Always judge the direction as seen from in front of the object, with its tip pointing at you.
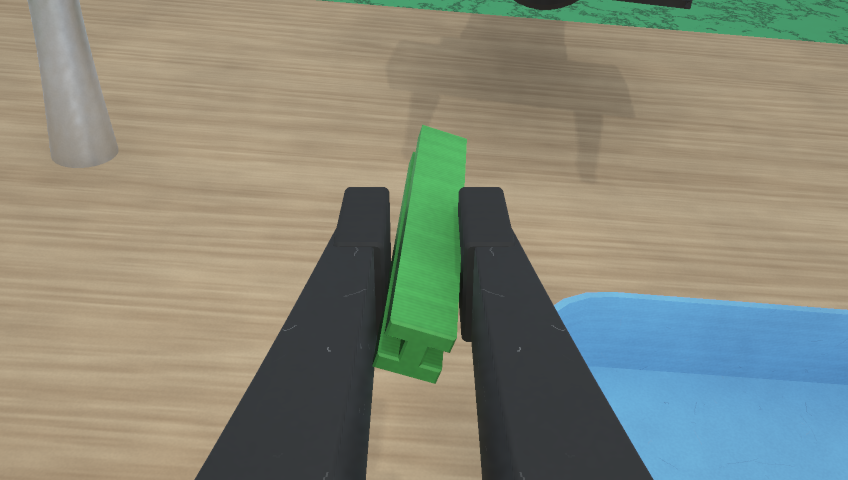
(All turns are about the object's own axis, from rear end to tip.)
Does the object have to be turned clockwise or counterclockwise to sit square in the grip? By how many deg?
Clockwise, 17°
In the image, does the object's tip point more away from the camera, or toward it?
Away
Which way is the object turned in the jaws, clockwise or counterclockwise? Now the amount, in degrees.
Counterclockwise, 17°
